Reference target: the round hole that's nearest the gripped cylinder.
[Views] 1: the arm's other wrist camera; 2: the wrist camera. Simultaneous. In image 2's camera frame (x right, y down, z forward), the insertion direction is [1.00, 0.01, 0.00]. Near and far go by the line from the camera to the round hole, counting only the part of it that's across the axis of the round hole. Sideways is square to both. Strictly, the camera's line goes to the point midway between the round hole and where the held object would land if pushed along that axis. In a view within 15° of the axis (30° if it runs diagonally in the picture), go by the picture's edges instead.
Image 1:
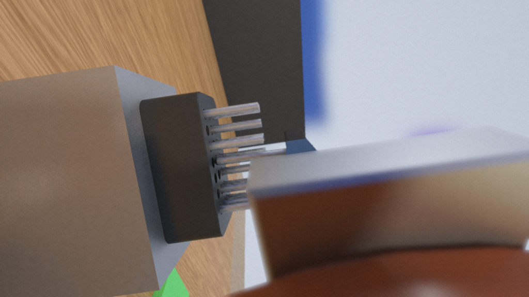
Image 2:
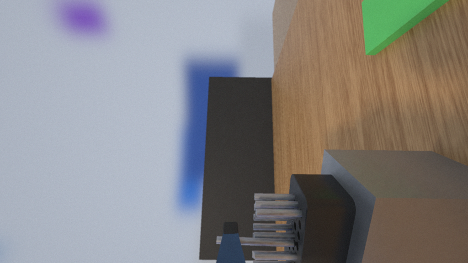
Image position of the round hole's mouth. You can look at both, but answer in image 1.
(213, 162)
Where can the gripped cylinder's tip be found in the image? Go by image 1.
(214, 161)
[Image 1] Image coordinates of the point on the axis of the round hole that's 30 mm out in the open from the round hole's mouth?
(262, 155)
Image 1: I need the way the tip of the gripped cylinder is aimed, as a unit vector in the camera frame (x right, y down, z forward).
[-0.99, 0.13, -0.01]
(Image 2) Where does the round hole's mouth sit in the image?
(297, 246)
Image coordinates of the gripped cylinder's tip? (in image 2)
(296, 243)
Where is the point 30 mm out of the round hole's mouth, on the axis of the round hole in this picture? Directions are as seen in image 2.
(257, 245)
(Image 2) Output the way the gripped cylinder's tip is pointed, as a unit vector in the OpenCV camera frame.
[1.00, 0.04, -0.01]
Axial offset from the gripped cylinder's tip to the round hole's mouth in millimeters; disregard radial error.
0.2 mm
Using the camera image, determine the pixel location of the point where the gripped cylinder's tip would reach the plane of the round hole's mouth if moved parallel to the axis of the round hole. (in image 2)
(296, 243)
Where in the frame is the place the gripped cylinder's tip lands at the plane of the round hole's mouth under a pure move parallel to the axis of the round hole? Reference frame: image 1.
(214, 161)
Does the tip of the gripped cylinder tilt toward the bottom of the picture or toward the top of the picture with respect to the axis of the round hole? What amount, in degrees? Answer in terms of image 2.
1° down
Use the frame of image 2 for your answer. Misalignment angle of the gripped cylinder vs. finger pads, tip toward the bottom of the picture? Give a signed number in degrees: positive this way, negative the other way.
2
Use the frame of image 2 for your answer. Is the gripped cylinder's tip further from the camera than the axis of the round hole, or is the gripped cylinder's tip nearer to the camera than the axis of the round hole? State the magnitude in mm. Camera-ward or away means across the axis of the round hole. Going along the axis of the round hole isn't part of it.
2.0 mm further
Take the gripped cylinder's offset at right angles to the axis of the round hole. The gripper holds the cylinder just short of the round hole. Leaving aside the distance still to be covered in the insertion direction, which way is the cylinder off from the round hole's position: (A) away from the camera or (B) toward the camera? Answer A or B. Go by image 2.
A
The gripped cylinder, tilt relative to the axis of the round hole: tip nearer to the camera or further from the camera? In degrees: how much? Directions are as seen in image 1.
1° nearer
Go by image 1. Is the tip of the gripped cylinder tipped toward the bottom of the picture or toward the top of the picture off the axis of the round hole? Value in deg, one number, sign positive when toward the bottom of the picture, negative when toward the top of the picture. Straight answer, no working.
-1
